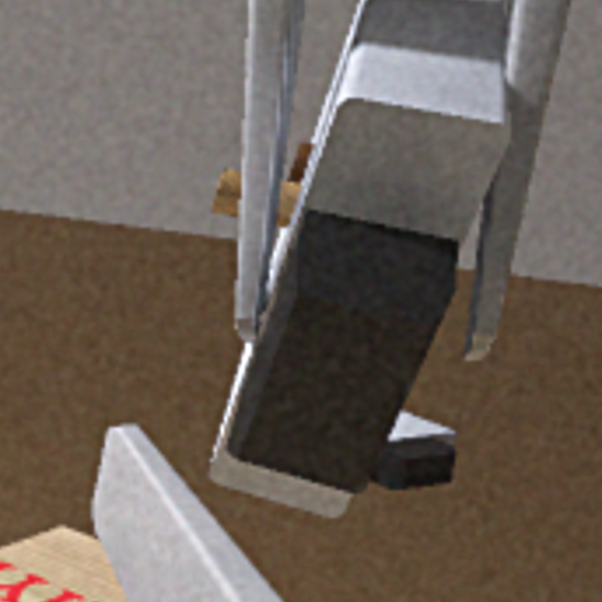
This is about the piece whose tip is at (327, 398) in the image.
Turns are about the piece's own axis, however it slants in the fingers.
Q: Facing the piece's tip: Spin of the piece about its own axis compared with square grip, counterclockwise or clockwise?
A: Clockwise
